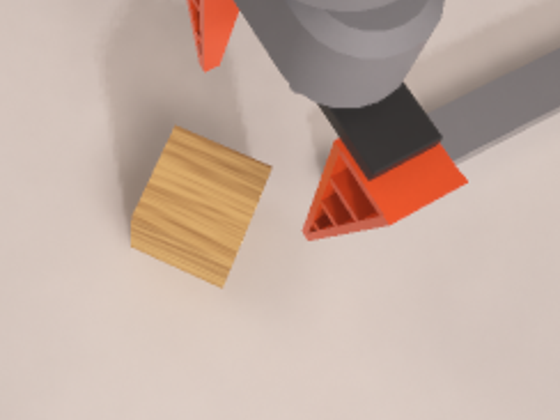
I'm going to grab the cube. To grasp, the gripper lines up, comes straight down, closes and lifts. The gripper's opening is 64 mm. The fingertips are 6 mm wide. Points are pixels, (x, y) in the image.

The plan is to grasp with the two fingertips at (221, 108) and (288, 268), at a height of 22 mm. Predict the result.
It slips out as the fingers close.
